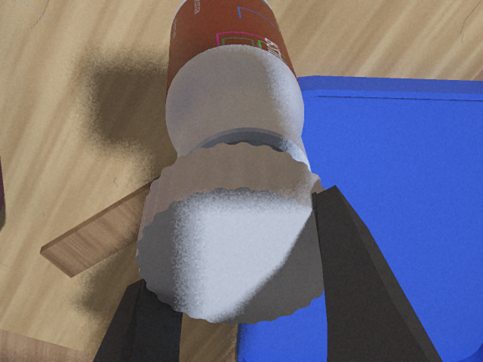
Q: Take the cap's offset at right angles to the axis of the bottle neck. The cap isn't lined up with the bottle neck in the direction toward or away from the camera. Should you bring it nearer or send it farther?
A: Farther

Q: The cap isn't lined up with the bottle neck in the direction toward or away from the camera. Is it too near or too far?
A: Too near

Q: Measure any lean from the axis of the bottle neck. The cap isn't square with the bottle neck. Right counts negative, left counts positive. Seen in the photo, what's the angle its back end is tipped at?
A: 5°

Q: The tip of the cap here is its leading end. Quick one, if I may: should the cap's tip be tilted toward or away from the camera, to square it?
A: Away

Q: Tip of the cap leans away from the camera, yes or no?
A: No

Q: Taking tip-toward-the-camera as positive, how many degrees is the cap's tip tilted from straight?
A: 3 degrees

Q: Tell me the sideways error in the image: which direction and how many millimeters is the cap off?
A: Left, 2.1 mm

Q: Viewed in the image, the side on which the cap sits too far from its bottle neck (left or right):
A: Left
